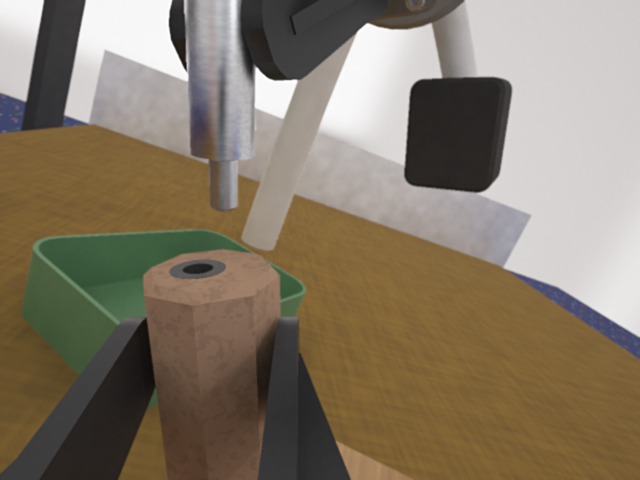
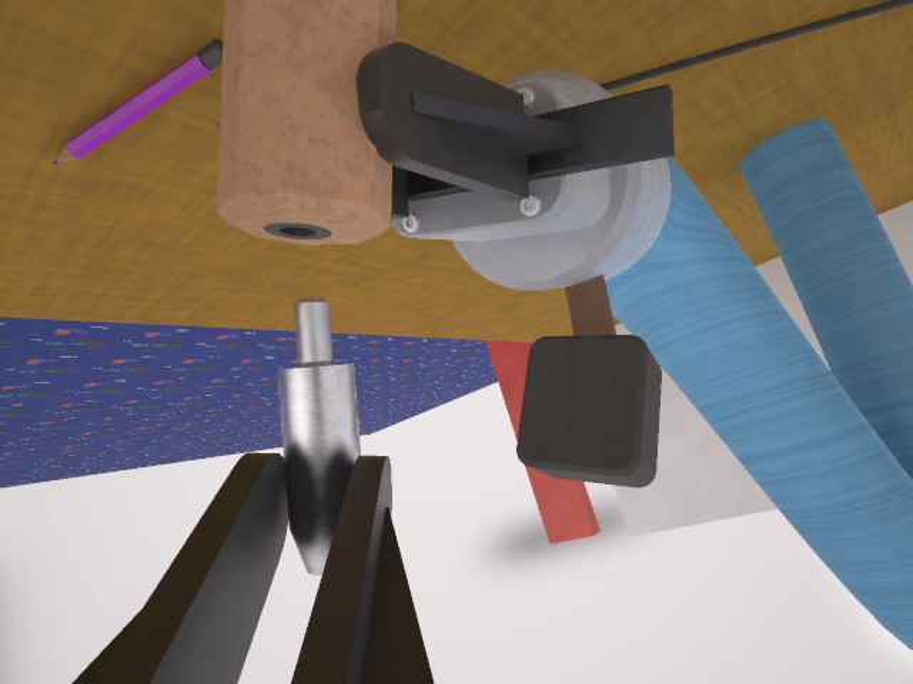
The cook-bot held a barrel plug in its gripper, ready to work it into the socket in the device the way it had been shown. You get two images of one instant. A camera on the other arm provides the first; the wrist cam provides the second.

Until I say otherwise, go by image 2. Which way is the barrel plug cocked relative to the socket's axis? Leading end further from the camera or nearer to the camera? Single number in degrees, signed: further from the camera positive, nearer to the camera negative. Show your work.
Leading end at [310, 298]
30 mm back along its center line: [325, 484]
If it were straight, that would be at [304, 486]
The difference has a component of 0.4 px further from the camera
At about 1.23 px/mm, that's 0.4 / 1.23 = 0.3 mm
Its rear end leans asin(0.3 / 30) = 1° that way, so its leading end points nearer to the camera
So: -1
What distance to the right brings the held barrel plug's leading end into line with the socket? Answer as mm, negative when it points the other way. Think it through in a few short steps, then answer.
Leading end at [310, 298], socket at [298, 231]
Gap along the axis ≈ 12.1 mm
Pushed straight in, it lands at [313, 224]
Its miss has a component of 14.6 px to the right
Scale that way ≈ 6.18 px/mm
Offset = 14.6 / 6.18 = 2.4 mm
So: -2.4
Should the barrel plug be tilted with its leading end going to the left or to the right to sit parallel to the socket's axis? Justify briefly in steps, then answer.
Leading end at [310, 298]
30 mm back along its center line: [325, 484]
If it were straight, that would be at [304, 486]
The difference has a component of 21.1 px to the right
At about 6.42 px/mm, that's 21.1 / 6.42 = 3.3 mm
Its rear end leans asin(3.3 / 30) = 6° that way, so its leading end points to the left
So: Right
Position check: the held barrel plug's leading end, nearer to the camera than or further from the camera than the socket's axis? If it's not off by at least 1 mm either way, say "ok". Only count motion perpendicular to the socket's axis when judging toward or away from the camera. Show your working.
Image 2: leading end at [310, 298], socket at [298, 231]
Image 1: leading end at [223, 208], socket at [198, 268]
Let g be the gap along the axis, d the offset away from image 2's camera, and s the offset to the right in image 2
s ≈ 2.4 mm
In image 2 it looks 10.5 mm out along the axis: 0.97 g + 0.23 d = 10.5
In image 1 it looks 6.0 mm across the axis (right is positive): -0.88 d + 0.47 s = 6.0
Solving: g = 12.1 mm, d = -5.5 mm
So: Nearer
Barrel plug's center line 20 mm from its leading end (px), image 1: [222, 105]
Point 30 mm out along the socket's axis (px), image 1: [185, 116]
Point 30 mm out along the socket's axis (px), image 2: [292, 407]
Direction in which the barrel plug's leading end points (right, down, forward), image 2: [-0.08, -1.00, 0.02]
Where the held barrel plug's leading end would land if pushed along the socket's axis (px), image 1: [227, 265]
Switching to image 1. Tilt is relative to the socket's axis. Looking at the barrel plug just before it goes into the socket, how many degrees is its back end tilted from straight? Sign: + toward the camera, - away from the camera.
+6°
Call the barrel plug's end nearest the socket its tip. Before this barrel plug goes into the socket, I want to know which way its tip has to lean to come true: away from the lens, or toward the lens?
Toward the lens
